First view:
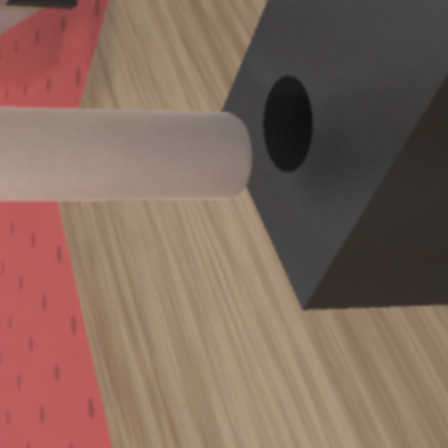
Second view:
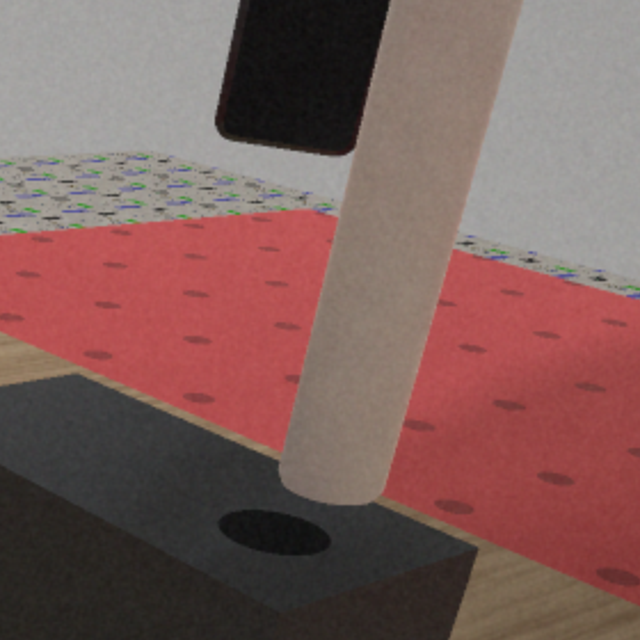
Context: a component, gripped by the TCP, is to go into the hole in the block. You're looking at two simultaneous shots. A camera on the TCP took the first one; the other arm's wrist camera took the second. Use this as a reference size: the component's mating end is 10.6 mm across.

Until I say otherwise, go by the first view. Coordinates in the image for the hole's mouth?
x=286, y=123
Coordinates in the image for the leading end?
x=233, y=155
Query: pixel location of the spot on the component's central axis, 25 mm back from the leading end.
x=32, y=153
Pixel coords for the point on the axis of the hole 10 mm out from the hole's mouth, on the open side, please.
x=211, y=121
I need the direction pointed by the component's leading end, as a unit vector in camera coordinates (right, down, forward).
[0.97, 0.03, 0.25]
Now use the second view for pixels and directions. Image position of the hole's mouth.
x=274, y=532
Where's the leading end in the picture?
x=328, y=487
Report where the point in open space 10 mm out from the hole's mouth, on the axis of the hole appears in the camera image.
x=295, y=441
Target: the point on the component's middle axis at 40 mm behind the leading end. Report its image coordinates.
x=442, y=51
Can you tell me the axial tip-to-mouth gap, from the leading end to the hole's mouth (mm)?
6.3 mm
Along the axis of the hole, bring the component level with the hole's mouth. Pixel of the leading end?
x=314, y=543
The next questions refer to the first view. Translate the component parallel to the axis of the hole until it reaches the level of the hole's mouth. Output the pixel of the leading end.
x=279, y=156
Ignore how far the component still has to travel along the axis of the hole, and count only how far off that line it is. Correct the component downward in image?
No
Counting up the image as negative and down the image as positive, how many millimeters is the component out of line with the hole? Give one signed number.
+4.0 mm
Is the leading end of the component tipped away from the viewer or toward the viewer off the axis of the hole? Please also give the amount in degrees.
away, 0.1 degrees
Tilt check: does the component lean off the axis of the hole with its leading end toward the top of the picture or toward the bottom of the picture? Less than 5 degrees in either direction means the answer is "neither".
neither
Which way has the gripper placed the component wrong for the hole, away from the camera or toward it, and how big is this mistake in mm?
Away from the camera, 1.7 mm.
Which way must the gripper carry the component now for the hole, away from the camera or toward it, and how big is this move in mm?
Toward the camera, 1.7 mm.
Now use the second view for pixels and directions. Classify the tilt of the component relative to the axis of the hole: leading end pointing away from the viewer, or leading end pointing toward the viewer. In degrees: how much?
toward, 0.1 degrees
